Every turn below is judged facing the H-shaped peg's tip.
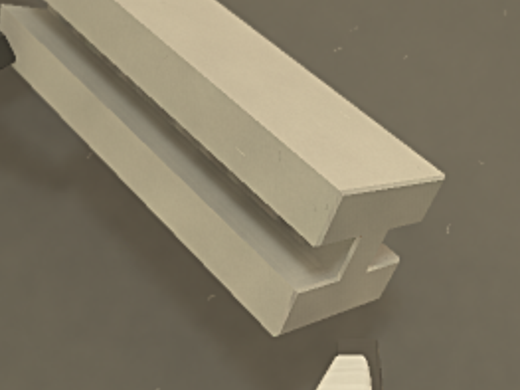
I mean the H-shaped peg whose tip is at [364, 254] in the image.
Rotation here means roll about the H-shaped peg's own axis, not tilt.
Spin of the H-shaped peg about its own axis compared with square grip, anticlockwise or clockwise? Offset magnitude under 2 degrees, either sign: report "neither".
Clockwise
